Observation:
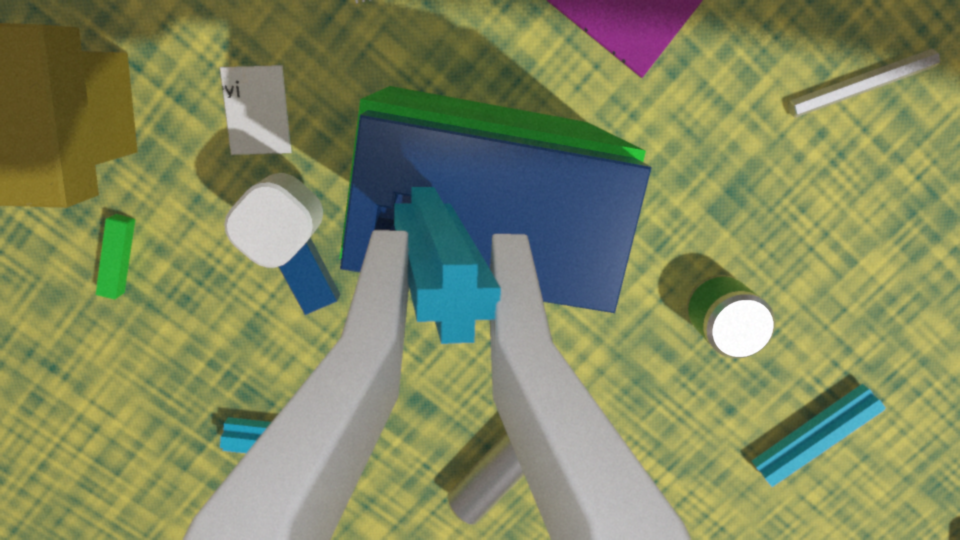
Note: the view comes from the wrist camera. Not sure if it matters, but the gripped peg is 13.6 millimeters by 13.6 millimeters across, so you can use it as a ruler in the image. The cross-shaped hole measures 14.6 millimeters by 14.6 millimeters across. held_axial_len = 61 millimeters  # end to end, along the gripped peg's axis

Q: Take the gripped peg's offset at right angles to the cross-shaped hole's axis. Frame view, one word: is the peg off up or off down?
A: up

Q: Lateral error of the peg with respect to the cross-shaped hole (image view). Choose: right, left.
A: Right

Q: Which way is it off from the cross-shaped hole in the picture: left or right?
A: Right

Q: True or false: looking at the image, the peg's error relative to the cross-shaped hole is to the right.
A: True

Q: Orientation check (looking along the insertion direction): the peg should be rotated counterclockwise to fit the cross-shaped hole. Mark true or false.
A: False

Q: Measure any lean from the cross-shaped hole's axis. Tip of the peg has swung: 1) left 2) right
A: 1

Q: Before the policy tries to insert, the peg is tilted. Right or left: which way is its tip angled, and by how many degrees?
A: Left, 8 degrees

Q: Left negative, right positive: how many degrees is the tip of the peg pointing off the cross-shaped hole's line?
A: -8°
